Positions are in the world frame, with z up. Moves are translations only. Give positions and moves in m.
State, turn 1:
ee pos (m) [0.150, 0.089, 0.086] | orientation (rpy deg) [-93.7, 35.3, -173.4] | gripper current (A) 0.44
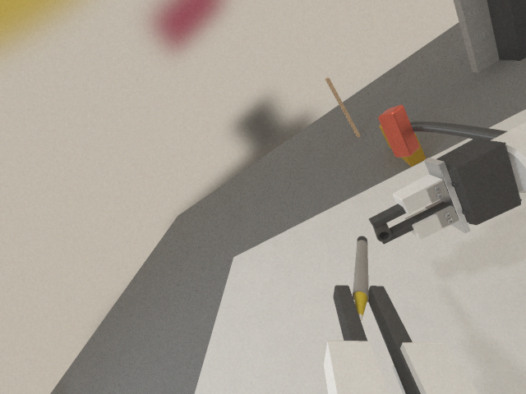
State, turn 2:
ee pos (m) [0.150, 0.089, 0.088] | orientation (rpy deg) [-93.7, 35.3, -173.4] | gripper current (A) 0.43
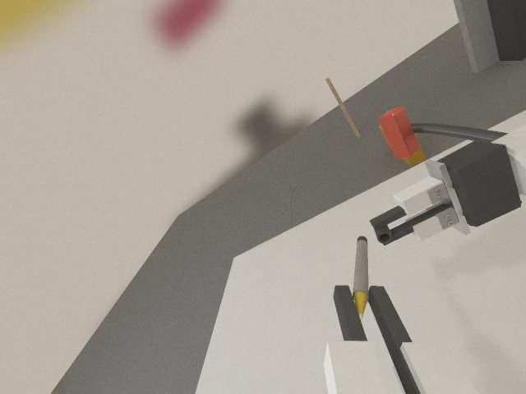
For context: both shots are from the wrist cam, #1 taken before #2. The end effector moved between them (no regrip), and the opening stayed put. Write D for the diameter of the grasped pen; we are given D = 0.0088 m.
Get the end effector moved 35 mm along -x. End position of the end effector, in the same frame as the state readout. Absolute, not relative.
[0.115, 0.089, 0.088]

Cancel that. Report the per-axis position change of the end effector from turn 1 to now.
[0.000, 0.000, 0.002]
